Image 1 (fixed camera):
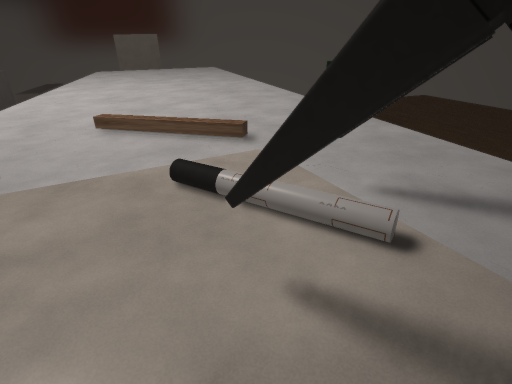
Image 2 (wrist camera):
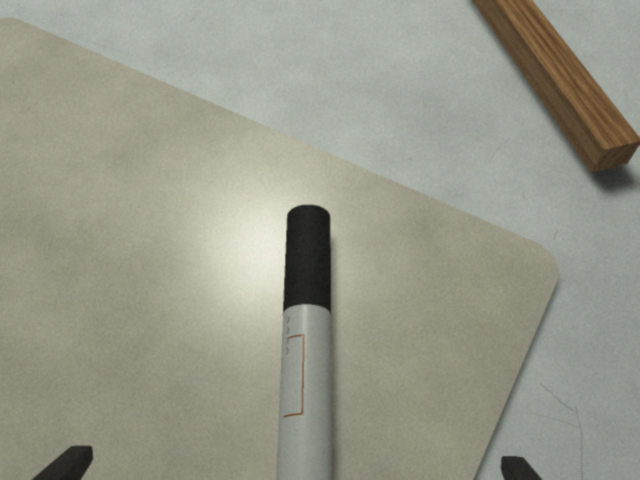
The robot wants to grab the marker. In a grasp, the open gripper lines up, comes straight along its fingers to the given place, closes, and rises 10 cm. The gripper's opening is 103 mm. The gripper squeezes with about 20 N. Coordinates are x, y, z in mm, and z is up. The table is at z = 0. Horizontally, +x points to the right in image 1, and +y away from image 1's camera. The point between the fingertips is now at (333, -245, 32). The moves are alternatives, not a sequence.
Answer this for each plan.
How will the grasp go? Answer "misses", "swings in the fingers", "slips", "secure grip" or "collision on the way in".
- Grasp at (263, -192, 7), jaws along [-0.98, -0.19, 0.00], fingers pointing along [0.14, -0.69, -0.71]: slips
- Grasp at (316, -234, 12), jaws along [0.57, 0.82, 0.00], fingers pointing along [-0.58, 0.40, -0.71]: secure grip
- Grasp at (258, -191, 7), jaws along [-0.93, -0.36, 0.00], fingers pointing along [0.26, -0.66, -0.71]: slips
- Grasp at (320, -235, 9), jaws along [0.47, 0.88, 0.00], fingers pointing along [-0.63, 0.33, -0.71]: secure grip
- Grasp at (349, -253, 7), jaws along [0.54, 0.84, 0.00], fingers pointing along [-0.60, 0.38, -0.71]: secure grip
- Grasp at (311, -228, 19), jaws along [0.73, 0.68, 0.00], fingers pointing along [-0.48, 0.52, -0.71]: misses
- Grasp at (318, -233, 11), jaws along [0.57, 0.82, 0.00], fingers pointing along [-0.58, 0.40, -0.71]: secure grip
